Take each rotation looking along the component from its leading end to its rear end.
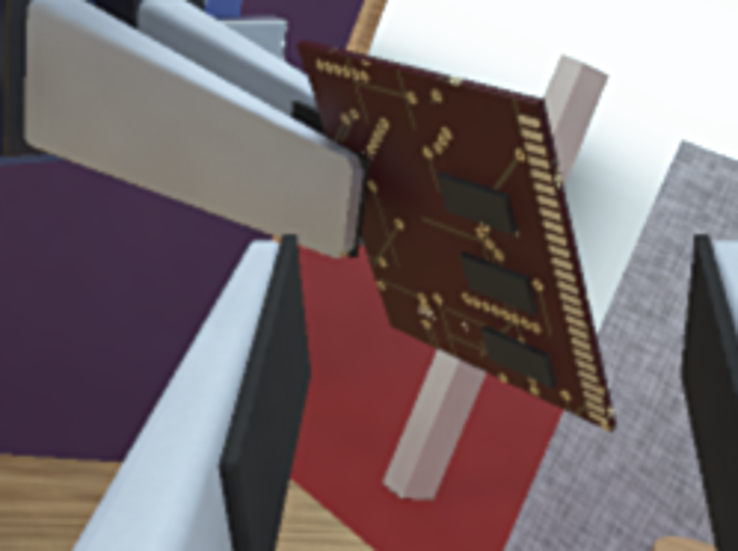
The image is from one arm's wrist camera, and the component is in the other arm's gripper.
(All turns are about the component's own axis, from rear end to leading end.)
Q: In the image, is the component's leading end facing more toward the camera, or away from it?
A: Toward
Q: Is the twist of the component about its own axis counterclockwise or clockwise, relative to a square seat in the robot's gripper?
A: Counterclockwise
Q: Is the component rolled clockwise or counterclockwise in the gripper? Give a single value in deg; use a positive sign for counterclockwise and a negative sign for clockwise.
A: +25
